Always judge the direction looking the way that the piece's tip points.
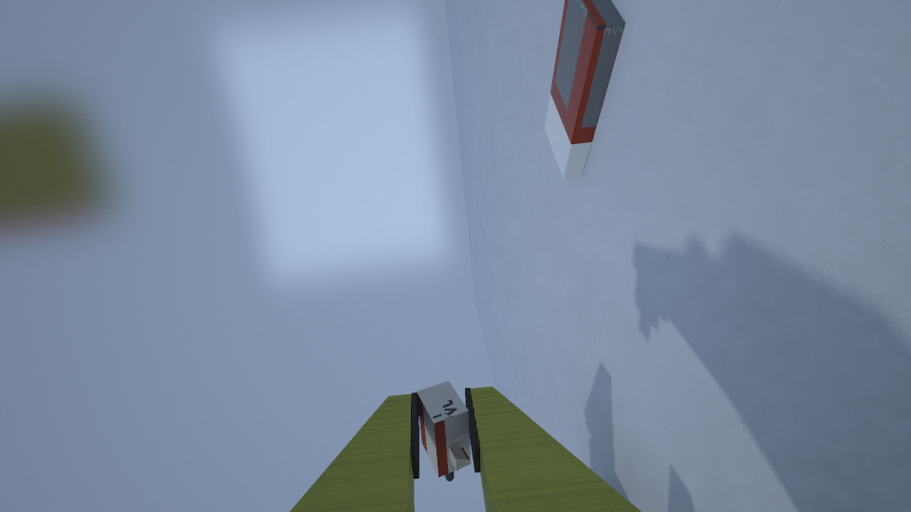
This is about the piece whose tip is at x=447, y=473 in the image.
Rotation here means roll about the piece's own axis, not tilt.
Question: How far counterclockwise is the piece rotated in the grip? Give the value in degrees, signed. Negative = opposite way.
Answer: 19
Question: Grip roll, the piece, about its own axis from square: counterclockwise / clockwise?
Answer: Counterclockwise
